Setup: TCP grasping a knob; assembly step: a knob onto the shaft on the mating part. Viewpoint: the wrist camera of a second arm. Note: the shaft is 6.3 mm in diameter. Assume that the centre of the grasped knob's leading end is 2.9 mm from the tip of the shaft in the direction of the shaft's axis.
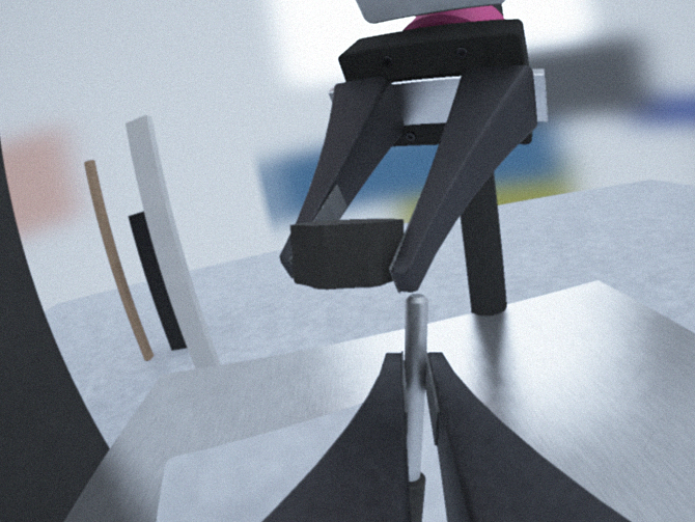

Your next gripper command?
Tilt the knob's back end 4° toward the camera, pivoting on its leading end. Shift the knob 18.5 mm right and 8.0 mm toward the camera. Then guide it straight on.

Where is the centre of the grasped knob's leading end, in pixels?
[349, 277]

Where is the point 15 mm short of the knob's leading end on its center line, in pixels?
[346, 225]

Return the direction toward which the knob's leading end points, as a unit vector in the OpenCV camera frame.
[0.04, 0.99, 0.16]

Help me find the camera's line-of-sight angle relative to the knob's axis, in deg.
79°

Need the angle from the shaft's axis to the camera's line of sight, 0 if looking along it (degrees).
73°

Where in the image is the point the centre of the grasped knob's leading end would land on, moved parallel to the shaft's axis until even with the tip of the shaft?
[349, 287]

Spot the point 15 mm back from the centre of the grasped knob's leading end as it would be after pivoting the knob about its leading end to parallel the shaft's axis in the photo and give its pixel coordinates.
[348, 225]
